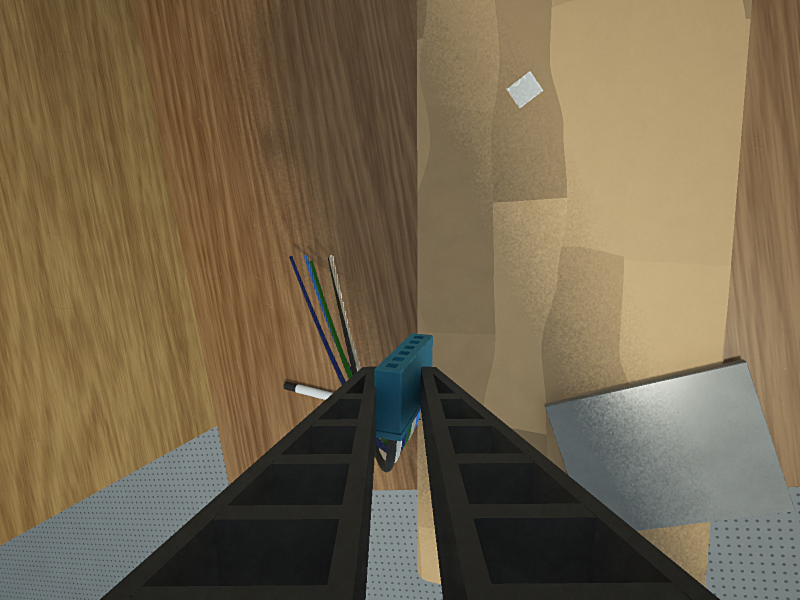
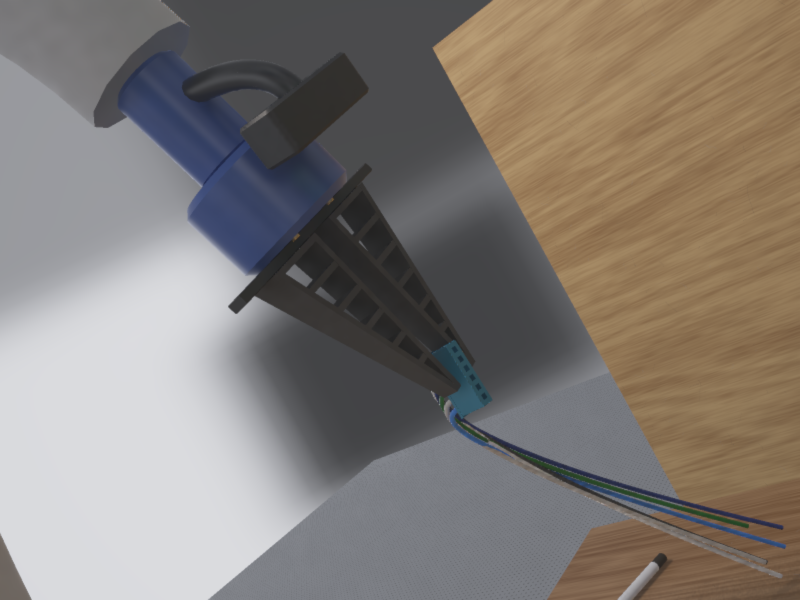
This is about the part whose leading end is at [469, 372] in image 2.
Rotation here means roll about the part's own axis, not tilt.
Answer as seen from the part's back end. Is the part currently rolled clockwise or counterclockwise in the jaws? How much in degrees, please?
Counterclockwise, 18 degrees
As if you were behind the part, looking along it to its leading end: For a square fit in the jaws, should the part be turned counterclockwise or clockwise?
Clockwise
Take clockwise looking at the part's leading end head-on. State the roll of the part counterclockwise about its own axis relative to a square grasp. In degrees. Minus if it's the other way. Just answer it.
-18
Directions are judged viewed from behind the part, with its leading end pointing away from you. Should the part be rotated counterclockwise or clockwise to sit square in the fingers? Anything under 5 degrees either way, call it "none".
Clockwise
